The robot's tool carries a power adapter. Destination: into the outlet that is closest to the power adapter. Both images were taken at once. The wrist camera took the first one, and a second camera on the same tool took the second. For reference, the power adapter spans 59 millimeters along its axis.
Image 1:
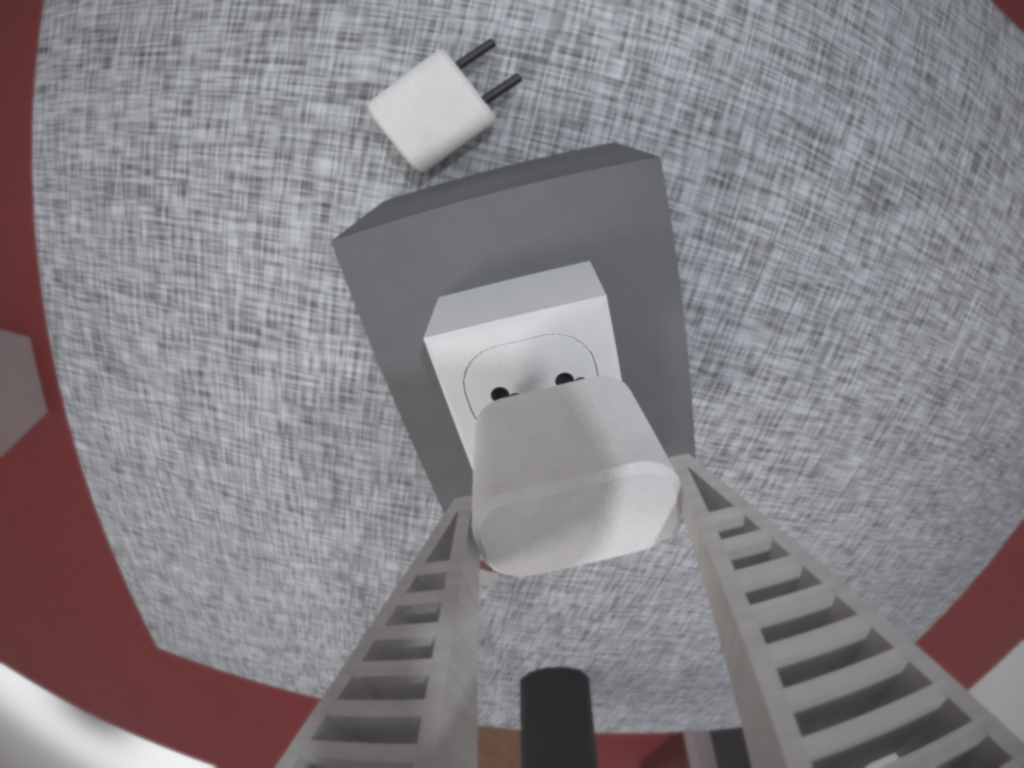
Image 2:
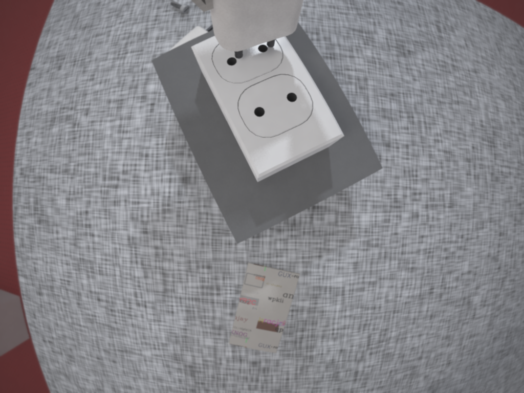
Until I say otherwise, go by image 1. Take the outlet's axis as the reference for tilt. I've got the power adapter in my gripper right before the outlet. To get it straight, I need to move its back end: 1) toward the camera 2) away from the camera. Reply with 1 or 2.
2

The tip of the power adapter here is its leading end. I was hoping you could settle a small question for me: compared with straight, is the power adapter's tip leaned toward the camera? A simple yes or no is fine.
No

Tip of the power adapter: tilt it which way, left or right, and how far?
3° to the right

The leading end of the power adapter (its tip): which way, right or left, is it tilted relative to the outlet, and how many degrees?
Left, 3°

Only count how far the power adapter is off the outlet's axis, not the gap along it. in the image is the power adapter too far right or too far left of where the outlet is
too far right

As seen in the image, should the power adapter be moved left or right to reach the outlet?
Left
